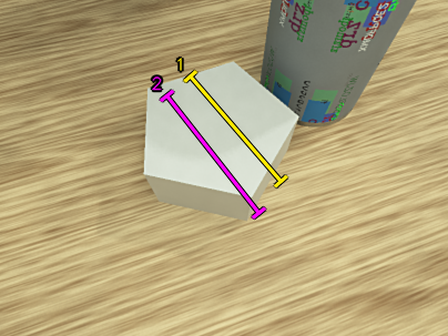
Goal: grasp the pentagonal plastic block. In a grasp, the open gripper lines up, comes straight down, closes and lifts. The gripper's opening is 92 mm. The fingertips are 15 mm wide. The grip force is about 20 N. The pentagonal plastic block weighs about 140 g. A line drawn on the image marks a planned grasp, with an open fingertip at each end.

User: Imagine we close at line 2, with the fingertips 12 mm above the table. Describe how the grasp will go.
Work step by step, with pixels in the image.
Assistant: Open fingertips: (166, 95) and (258, 213)
Way in: clear.
The fingers overlap it by 25 mm from their tips.
Width at the pads: 78 mm
Once gripped, the pads press on it about 5° from head-on.
Weight: about 140 g
Center of mass: (216, 141), 6 mm horizontally from the middle of where it's gripped
The pads can hold that.
Answer: It's held firmly, and lifts cleanly.
